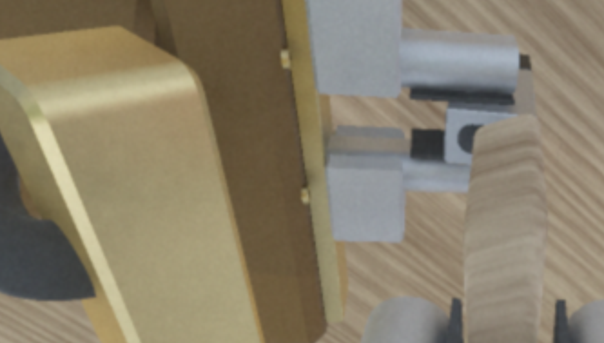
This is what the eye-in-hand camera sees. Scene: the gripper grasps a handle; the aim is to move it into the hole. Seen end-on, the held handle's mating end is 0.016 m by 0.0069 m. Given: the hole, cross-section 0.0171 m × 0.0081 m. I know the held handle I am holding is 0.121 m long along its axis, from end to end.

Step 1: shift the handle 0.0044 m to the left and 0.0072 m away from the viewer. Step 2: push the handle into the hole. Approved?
No. Roll the handle 22.0° clockwise, as seen from its back end. Then make that move, and push it straight in.
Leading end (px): (507, 127)
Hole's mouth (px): (489, 140)
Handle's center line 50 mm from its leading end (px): (504, 238)
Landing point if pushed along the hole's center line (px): (507, 112)
